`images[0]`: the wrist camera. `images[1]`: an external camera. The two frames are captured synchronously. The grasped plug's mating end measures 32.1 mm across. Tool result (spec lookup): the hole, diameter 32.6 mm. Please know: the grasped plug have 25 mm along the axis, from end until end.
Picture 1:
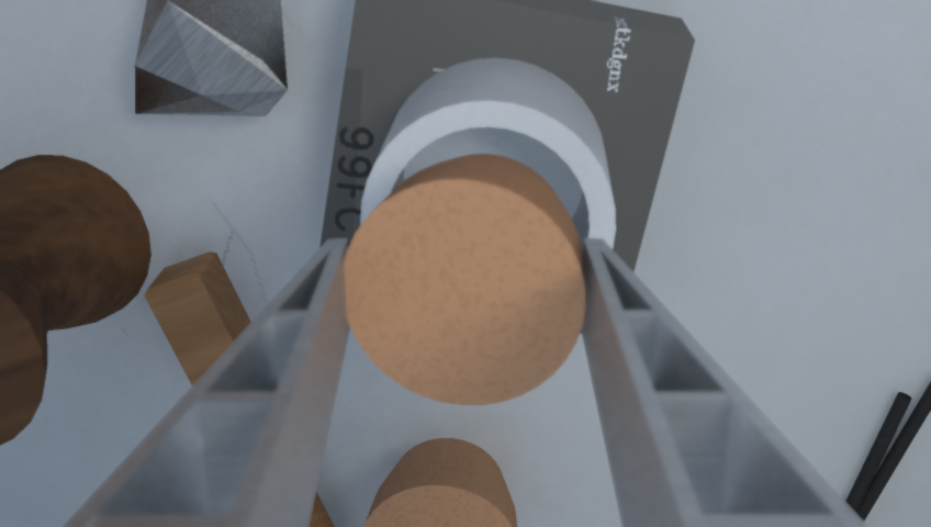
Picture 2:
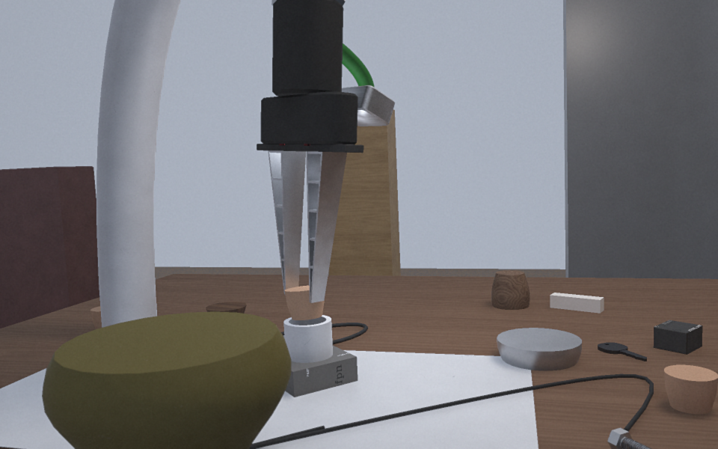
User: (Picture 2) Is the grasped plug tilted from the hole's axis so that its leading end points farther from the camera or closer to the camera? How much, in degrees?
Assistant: 4.1° closer
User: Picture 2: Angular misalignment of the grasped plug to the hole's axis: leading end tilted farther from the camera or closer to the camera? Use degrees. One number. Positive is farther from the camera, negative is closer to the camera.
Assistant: -4.1
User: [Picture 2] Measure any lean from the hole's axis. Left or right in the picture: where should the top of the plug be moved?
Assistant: Right
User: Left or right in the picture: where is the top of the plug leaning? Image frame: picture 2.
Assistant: Left
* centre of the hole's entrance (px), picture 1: (487, 225)
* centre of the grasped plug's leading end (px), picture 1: (485, 233)
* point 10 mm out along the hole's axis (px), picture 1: (484, 248)
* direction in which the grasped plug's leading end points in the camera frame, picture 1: [0.15, -0.37, 0.92]
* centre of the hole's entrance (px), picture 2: (307, 320)
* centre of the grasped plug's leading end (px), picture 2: (307, 317)
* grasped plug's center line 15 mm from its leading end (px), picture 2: (305, 299)
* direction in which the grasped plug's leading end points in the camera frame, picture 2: [0.10, 0.99, 0.03]
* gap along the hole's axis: 2.9 mm
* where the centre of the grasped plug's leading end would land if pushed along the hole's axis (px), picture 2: (307, 320)
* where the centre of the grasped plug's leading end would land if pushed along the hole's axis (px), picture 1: (486, 226)
